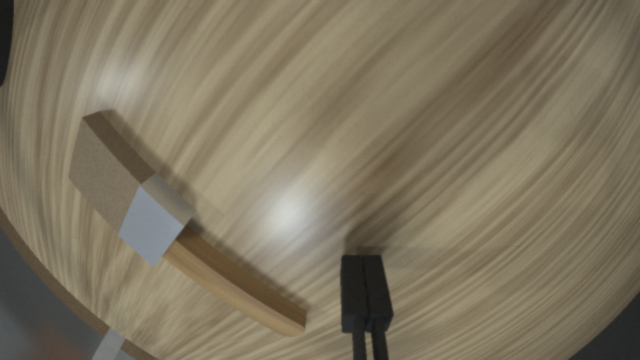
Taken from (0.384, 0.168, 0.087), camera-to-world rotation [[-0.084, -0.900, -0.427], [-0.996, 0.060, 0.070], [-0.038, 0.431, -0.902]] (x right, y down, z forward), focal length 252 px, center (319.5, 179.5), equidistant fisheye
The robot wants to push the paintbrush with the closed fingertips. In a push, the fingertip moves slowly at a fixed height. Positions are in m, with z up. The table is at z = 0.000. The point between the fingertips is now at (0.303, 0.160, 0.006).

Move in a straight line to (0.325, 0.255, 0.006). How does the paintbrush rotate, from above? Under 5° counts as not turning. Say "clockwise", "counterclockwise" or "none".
none
